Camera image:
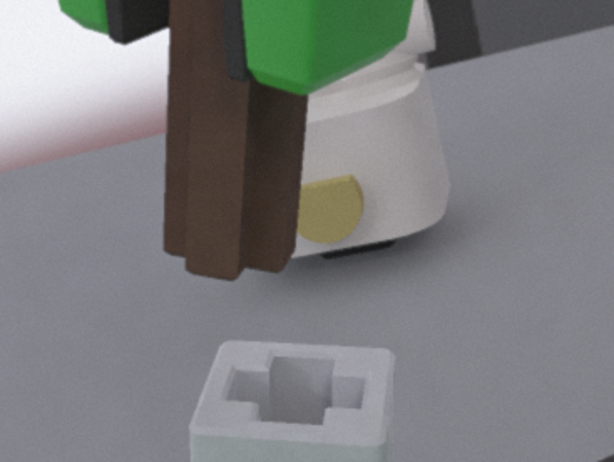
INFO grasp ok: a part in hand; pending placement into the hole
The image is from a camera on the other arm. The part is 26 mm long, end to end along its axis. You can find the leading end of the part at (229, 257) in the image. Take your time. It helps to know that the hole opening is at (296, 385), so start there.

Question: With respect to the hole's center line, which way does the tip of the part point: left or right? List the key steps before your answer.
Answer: Tip at (229, 257)
10 mm back along its center line: (236, 120)
If it were straight, that would be at (224, 120)
The difference has a component of 12.6 px right
At about 14.86 px/mm, that's 12.6 / 14.86 = 0.8 mm
Its tail end leans asin(0.8 / 10) = 5° that way, so its tip points left
Answer: left
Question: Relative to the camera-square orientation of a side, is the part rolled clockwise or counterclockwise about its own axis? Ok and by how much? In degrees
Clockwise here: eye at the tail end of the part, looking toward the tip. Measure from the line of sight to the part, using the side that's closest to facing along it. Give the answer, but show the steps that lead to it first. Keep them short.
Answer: Across its tip, its midline runs from (177, 248) to (281, 266)
Square to the camera, that would run from (174, 254) to (283, 260)
So it's rolled about 16° clockwise
Answer: clockwise, 16 degrees
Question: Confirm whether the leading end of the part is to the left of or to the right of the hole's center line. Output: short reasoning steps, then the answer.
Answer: Tip at (229, 257), hole at (296, 385)
Gap along the axis ≈ 9.2 mm
Pushed straight in, it lands at (232, 370)
Its miss has a component of 63.2 px left
Scale that way ≈ 13.54 px/mm
Offset = 63.2 / 13.54 = 4.7 mm
Answer: left
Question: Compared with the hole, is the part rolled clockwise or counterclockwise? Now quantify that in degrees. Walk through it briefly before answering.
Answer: Across its tip, its midline runs from (177, 248) to (281, 266)
Matched to the hole, that would run from (175, 250) to (283, 263)
So it's rolled about 7° clockwise
Answer: clockwise, 7 degrees
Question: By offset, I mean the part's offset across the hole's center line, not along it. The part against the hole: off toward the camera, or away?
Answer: away
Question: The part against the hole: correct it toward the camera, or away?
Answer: toward the camera
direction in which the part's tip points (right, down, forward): [-0.04, 0.88, 0.48]
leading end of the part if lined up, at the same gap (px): (295, 270)
